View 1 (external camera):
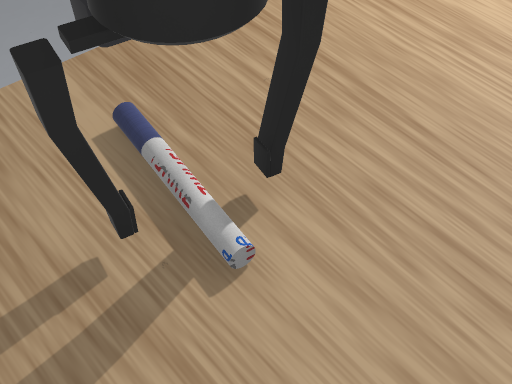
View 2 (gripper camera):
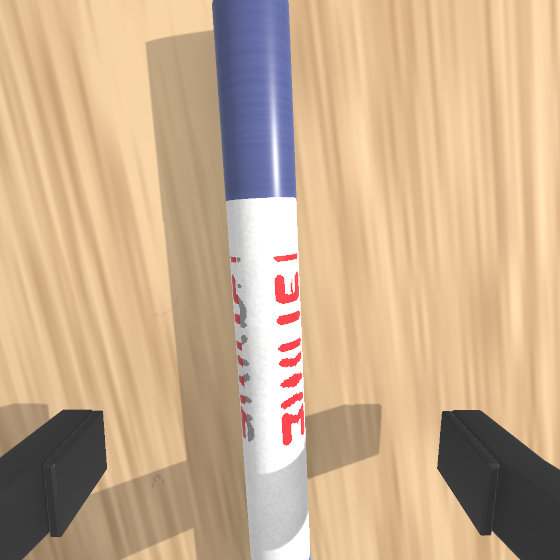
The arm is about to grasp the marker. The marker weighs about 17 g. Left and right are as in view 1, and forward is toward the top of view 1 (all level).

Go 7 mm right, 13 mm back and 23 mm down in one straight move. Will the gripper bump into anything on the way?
Yes.
